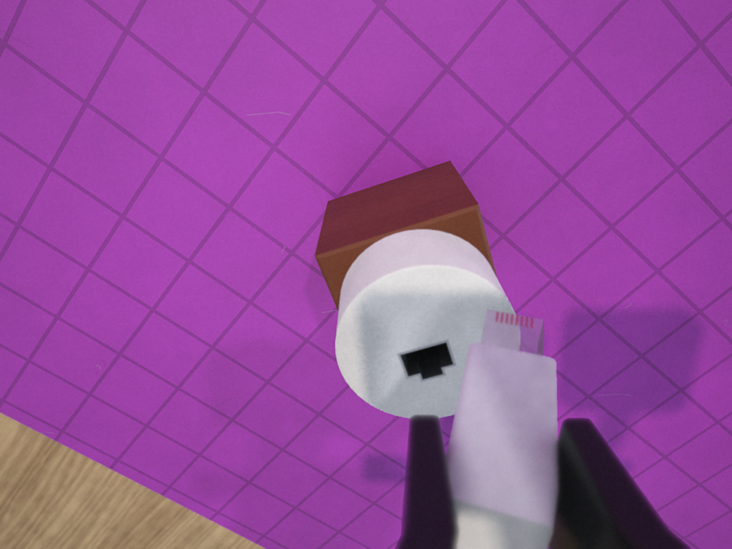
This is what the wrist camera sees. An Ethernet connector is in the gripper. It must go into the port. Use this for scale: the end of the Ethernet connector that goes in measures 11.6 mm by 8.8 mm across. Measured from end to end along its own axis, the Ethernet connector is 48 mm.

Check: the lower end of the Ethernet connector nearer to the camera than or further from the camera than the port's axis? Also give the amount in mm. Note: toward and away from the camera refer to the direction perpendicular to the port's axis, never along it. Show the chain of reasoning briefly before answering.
Tip at (512, 325), port at (426, 359)
Gap along the axis ≈ 14.9 mm
Pushed straight in, it lands at (496, 293)
Its miss has a component of 44.8 px nearer to the camera
Scale that way ≈ 3.35 px/mm
Offset = 44.8 / 3.35 = 13.4 mm
=> 13.4 mm nearer

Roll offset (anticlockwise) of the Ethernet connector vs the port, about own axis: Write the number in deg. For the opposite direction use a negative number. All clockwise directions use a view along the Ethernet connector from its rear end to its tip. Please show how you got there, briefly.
Across its tip, its midline runs from (485, 320) to (540, 331)
Matched to the port, that would run from (485, 328) to (540, 323)
So it's rolled about 20° clockwise
=> -20

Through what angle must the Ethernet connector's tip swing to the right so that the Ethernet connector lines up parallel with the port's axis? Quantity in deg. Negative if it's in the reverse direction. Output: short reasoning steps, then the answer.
Tip at (512, 325)
30 mm back along its center line: (501, 434)
If it were straight, that would be at (562, 426)
The difference has a component of 59.8 px to the left
At about 6.3 px/mm, that's 59.8 / 6.3 = 9.5 mm
Its rear end leans asin(9.5 / 30) = 18° that way, so its tip points to the right
=> -18
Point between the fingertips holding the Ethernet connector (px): (491, 471)
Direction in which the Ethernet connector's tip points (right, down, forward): [0.30, -0.51, 0.81]
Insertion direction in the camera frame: [0.01, -0.44, 0.90]
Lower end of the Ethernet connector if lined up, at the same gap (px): (433, 397)
